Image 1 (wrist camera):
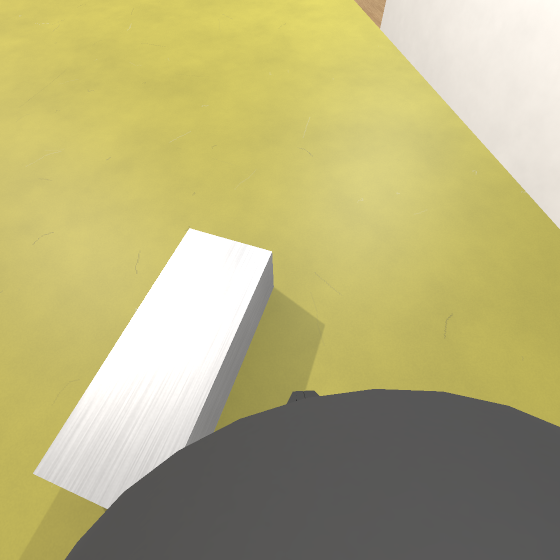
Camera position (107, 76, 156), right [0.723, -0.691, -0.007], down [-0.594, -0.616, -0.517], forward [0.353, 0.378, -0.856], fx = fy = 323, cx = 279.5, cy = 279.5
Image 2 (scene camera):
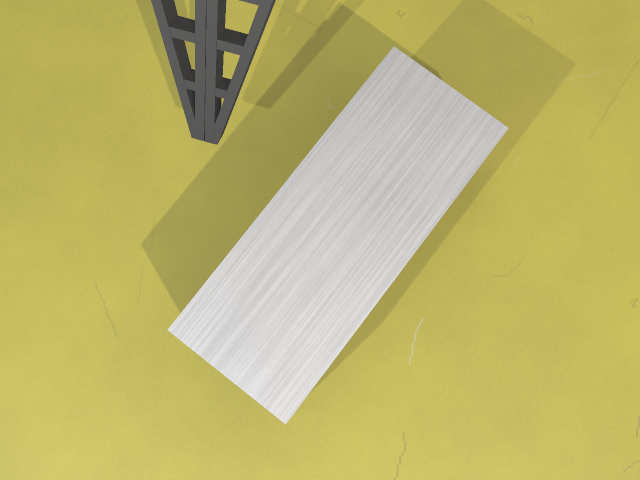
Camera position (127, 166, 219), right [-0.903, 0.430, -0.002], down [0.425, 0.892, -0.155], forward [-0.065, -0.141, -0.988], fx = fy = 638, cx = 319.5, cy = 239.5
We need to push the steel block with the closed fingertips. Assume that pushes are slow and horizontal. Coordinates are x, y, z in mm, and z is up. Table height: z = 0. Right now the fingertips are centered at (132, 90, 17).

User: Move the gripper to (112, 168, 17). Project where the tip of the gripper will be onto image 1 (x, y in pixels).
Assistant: (157, 305)

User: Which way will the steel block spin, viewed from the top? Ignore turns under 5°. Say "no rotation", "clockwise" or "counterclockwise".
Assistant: counterclockwise
